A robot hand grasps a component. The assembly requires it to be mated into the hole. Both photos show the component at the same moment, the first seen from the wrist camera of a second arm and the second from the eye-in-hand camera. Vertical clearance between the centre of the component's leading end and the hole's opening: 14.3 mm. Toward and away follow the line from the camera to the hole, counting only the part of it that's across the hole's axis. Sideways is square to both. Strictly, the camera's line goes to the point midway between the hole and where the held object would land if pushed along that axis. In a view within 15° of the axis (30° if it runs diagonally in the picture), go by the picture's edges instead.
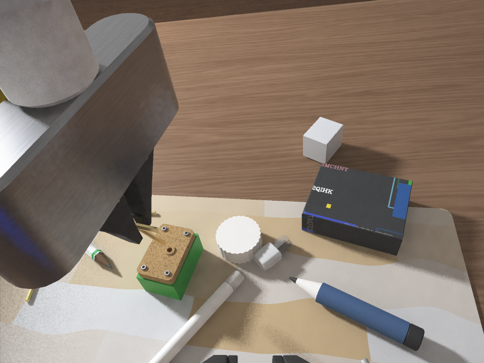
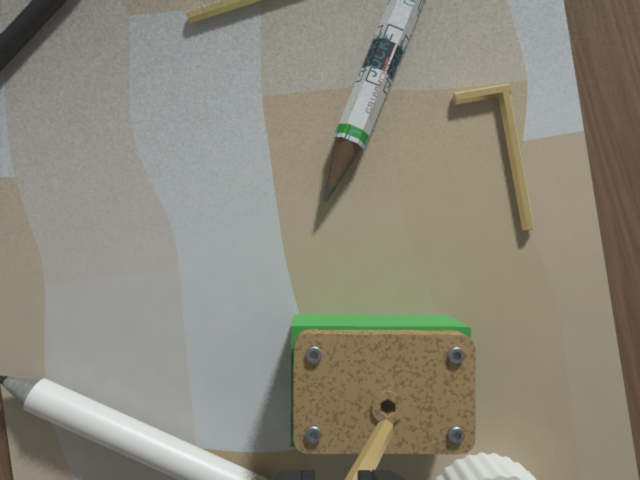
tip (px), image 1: [163, 243]
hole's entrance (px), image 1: [169, 249]
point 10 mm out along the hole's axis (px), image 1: [166, 243]
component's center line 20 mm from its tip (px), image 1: [152, 236]
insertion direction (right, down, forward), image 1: [0.12, 0.66, 0.74]
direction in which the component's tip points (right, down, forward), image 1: [0.22, 0.40, 0.89]
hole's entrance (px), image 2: [387, 408]
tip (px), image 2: [385, 427]
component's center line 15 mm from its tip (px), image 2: [373, 451]
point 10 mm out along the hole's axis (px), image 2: [393, 420]
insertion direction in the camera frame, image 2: [-0.01, 0.02, 1.00]
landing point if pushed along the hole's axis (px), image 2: [378, 408]
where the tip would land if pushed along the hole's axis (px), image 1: [168, 252]
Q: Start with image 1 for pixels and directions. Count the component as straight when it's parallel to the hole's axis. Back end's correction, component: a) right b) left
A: a
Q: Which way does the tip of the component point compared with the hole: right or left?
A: Right
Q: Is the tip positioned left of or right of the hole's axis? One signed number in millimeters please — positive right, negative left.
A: -1.8
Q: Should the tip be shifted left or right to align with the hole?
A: right
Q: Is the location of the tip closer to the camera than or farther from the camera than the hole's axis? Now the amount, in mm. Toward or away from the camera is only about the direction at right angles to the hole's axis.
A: 1.8 mm closer
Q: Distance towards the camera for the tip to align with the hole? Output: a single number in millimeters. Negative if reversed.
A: -1.8
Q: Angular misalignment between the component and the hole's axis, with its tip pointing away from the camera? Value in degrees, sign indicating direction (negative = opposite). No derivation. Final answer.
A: 13
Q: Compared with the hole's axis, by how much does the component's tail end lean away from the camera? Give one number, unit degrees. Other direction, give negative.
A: -13
